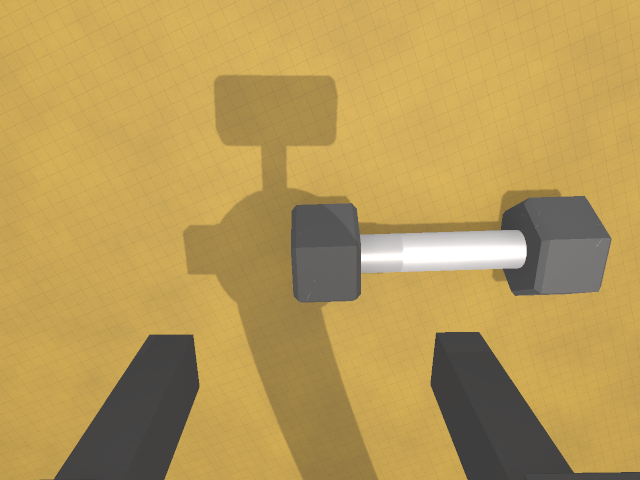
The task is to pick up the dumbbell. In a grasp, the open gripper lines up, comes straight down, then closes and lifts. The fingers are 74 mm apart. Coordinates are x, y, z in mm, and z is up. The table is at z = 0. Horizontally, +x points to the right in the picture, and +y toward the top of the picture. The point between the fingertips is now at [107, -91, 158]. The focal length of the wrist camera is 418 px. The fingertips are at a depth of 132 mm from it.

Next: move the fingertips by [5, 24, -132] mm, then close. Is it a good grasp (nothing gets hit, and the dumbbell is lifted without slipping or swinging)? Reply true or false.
false
